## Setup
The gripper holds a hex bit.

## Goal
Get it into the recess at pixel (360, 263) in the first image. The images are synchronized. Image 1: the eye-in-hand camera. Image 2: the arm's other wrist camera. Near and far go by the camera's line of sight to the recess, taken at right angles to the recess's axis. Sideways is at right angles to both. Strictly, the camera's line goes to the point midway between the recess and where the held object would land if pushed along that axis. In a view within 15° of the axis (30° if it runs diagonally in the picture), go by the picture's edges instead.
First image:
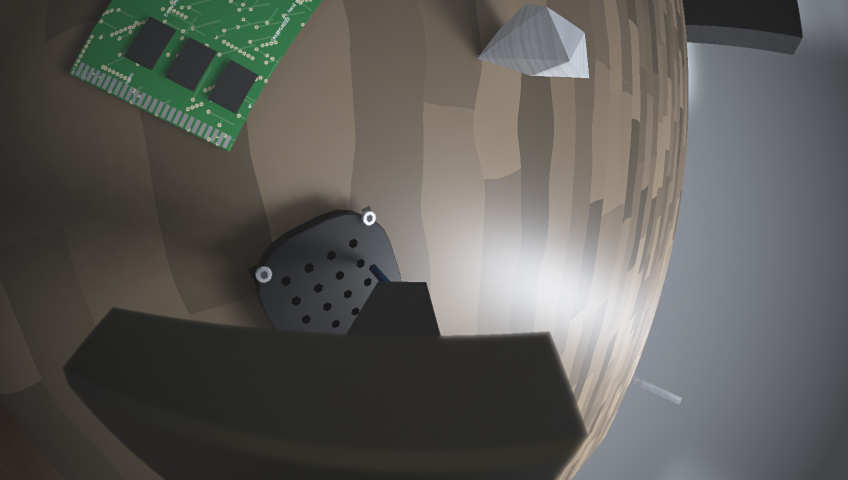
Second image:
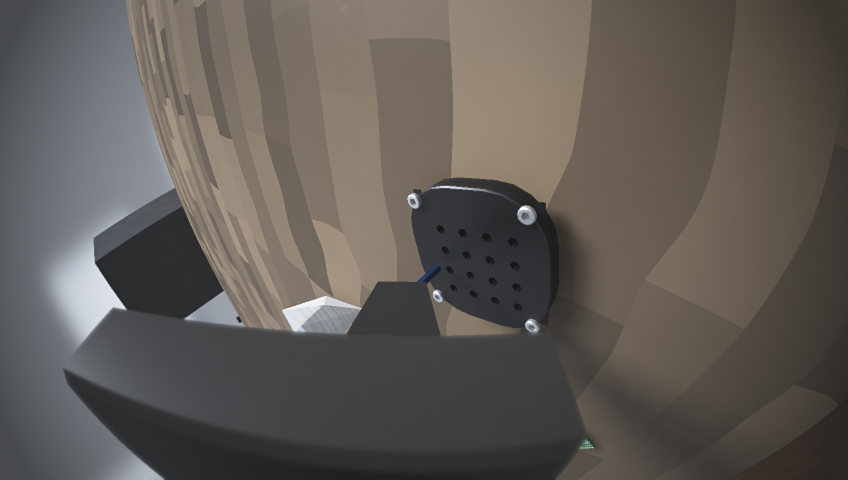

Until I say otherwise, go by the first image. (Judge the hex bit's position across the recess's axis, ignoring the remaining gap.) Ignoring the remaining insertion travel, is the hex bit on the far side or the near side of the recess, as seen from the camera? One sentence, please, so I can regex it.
It is on the far side.

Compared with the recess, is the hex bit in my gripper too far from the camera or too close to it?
It's too far from the camera.

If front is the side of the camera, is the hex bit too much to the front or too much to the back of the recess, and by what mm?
Too much to the back, 3.1 mm.

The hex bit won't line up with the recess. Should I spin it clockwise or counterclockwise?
Spin it 10° counterclockwise.

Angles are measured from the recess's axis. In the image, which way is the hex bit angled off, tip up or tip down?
Tip up
